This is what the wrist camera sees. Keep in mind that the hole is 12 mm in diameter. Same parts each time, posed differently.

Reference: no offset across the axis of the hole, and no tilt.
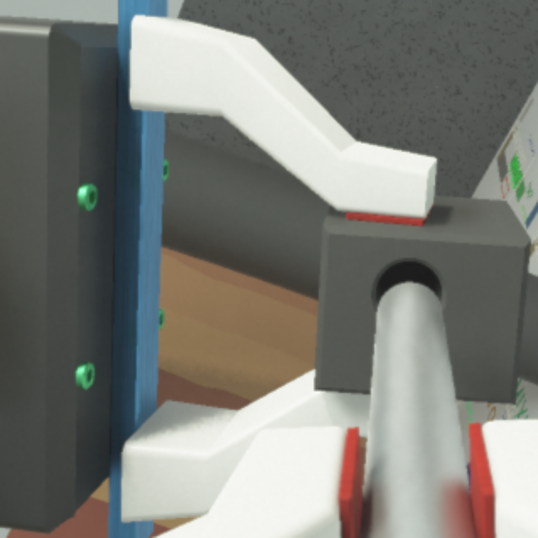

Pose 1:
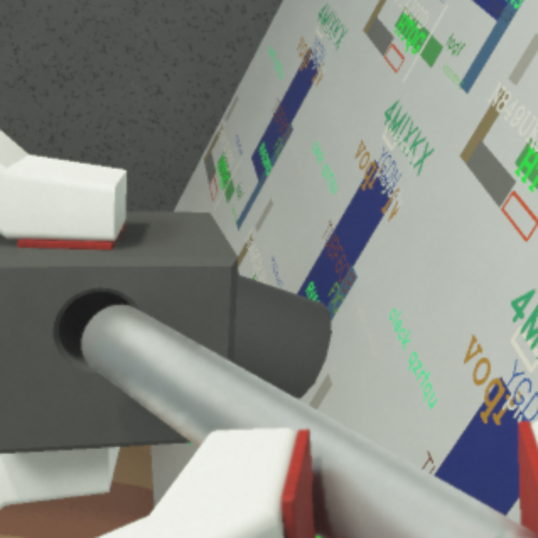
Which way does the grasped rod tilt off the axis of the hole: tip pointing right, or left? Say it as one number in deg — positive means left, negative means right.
21

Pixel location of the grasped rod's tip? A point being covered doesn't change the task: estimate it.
(115, 338)

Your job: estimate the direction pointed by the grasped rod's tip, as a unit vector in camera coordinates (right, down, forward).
[-0.62, -0.14, 0.77]

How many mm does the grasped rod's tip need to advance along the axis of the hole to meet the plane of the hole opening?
2.5 mm

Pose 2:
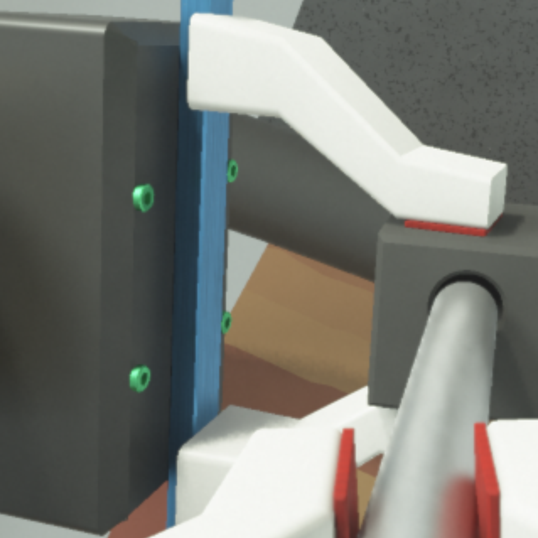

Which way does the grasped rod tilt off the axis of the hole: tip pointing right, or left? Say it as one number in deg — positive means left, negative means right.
0

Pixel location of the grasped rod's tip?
(464, 312)

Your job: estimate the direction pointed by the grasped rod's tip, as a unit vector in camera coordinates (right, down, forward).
[0.13, -0.17, 0.98]

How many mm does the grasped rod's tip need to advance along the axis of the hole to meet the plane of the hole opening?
2.0 mm
